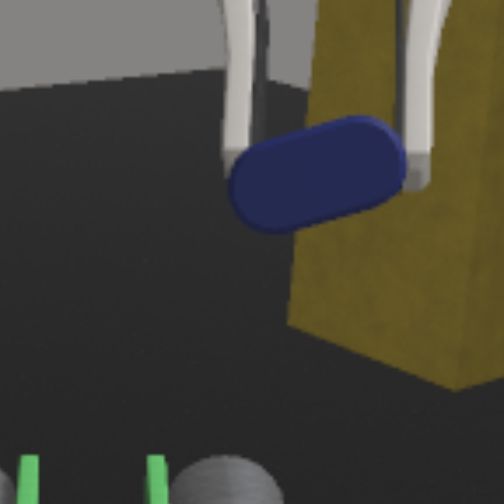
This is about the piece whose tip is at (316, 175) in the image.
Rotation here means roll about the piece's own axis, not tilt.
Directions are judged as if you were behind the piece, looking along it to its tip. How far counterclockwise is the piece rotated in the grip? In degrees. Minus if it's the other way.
-17.4
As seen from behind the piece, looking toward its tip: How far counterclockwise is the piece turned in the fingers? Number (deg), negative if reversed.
-17.4
